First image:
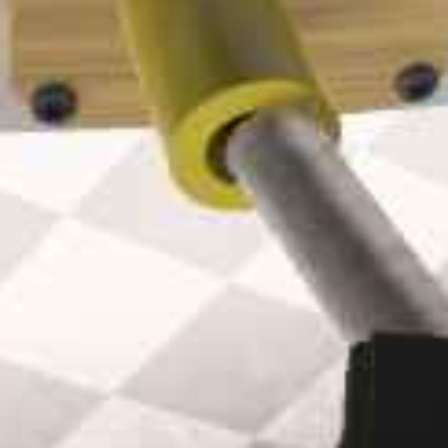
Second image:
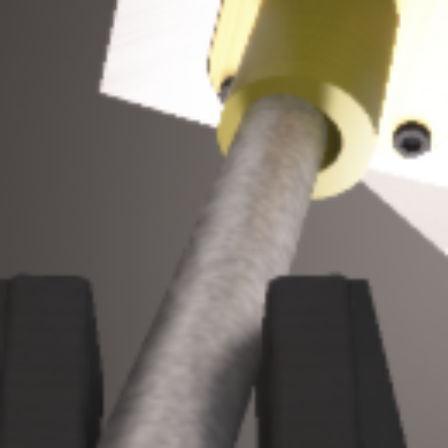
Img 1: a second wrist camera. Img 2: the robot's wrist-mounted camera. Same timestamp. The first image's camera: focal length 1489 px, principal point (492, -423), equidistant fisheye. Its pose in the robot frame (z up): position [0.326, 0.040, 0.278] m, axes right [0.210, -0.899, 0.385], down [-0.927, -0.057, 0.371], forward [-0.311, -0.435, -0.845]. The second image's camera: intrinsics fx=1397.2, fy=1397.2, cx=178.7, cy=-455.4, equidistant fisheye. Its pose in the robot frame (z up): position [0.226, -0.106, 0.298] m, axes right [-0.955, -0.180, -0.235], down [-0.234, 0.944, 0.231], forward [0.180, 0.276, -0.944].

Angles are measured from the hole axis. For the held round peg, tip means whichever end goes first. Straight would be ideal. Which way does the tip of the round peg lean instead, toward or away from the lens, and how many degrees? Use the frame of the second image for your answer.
Away from the lens, 9°

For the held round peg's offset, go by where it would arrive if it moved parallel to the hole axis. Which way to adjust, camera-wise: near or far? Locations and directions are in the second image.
Far.
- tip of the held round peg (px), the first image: (271, 142)
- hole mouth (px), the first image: (255, 148)
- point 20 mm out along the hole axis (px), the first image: (315, 290)
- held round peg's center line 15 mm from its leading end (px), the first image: (340, 240)
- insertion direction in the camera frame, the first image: [-0.39, -0.37, 0.85]
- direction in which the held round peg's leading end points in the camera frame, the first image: [-0.52, -0.35, 0.78]
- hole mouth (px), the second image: (295, 139)
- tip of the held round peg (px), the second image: (283, 132)
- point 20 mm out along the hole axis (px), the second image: (263, 253)
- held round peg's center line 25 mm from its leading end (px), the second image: (241, 249)
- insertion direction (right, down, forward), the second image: [0.23, -0.23, 0.94]
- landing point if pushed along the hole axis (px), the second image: (285, 127)
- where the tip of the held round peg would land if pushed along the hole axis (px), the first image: (269, 136)
